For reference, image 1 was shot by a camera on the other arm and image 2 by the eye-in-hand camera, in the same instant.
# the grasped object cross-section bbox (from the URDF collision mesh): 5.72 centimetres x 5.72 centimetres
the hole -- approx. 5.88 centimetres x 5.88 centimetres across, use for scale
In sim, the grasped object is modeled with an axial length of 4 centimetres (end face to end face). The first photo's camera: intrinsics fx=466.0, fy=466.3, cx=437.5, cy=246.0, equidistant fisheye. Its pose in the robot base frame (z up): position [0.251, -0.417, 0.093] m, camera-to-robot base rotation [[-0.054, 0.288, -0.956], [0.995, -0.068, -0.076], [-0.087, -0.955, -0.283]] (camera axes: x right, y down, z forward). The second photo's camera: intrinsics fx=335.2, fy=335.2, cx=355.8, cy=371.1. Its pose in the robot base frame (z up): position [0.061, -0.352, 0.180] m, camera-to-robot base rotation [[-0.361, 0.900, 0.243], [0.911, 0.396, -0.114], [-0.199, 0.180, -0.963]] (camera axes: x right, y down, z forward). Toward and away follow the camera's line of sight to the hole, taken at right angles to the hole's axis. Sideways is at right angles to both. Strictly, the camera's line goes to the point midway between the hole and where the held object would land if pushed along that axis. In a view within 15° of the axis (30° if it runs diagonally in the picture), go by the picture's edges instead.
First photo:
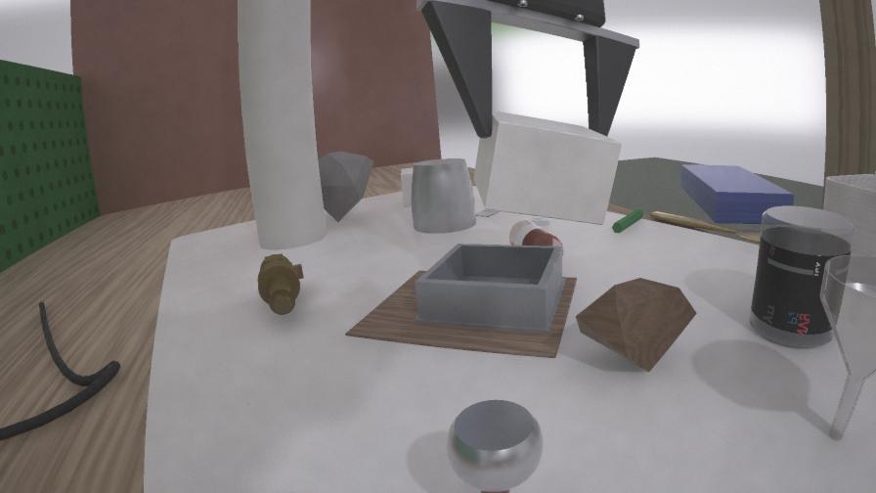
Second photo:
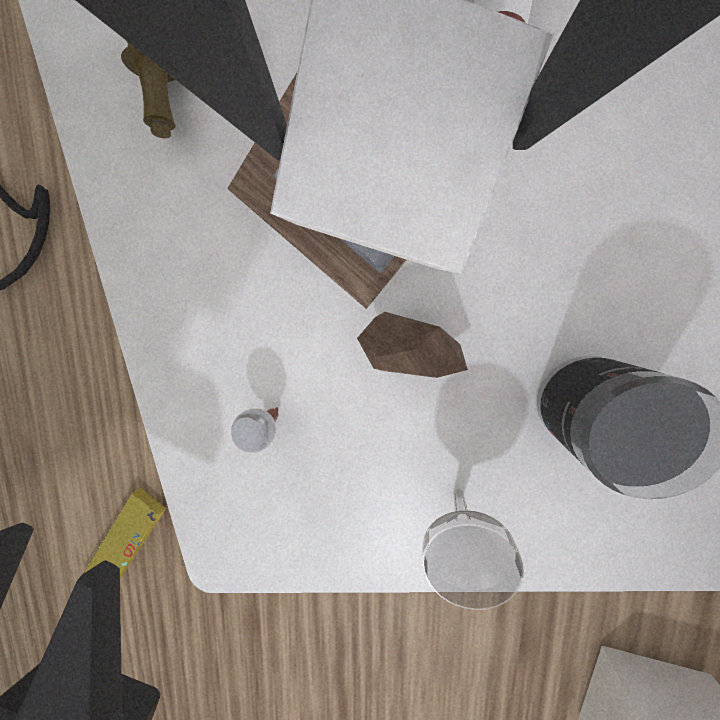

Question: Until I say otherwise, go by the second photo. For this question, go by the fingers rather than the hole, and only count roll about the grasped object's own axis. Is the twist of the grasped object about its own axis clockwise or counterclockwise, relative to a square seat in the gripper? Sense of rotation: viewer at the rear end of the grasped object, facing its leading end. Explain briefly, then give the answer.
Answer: Across its leading end, its midline runs from (316, 142) to (460, 191)
Square in the fingers, that would run from (314, 170) to (466, 164)
So it's rolled about 18° clockwise
Answer: clockwise

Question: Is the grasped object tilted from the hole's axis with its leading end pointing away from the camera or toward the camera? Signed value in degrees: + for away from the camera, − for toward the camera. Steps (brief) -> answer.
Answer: Leading end at (389, 167)
30 mm back along its center line: (397, 142)
If it were straight, that would be at (378, 124)
The difference has a component of 22.9 px toward the camera
At about 3.75 px/mm, that's 22.9 / 3.75 = 6.1 mm
Its rear end leans asin(6.1 / 30) = 12° that way, so its leading end points away from the camera
Answer: 12

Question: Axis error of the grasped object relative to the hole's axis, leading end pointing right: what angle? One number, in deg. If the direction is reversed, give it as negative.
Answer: -6

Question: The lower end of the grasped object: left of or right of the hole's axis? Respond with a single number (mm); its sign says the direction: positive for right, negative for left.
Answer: 7.7

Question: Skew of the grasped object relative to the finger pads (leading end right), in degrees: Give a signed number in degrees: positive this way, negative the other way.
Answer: -1

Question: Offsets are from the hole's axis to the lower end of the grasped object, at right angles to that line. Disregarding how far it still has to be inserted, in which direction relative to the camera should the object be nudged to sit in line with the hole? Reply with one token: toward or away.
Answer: away

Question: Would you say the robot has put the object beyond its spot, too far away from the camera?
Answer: No

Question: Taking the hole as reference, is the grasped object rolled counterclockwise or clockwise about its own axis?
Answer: counterclockwise
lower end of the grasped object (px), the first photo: (533, 200)
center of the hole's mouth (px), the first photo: (494, 262)
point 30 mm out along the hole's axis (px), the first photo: (491, 209)
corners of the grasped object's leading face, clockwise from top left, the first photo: (474, 179), (569, 193), (601, 225), (485, 209)
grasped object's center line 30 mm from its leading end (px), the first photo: (544, 142)
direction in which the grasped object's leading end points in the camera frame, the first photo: [-0.13, 0.92, 0.37]
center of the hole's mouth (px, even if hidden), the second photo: (366, 157)
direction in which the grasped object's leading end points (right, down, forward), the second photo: [0.02, -0.33, 0.94]
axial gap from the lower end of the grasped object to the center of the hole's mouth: 36.1 mm
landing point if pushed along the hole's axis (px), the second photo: (397, 198)
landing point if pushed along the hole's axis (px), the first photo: (535, 266)

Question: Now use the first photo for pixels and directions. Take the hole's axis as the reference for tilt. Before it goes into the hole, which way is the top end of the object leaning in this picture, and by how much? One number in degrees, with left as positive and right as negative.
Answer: -13°

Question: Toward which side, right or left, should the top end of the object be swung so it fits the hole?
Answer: left
